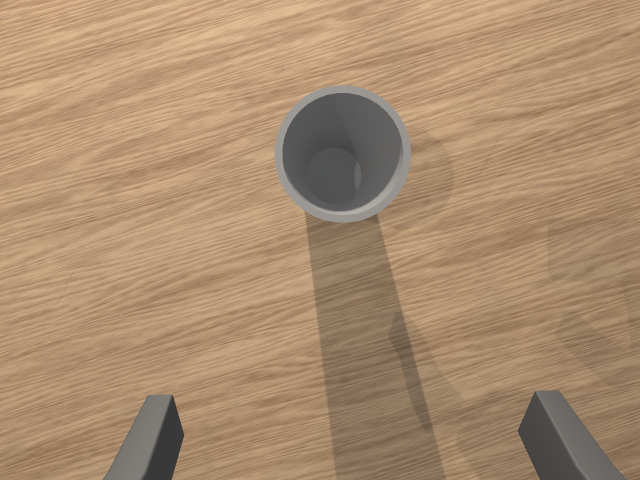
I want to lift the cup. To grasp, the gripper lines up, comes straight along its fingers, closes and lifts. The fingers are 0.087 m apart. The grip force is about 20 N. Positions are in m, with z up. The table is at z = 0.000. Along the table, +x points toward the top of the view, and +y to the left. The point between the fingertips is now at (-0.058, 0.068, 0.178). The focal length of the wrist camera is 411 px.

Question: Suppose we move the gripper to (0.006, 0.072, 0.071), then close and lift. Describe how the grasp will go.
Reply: It's held firmly, and lifts cleanly.

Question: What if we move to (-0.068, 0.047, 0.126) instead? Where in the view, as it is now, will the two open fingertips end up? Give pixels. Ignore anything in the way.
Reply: (279, 377) and (508, 375)
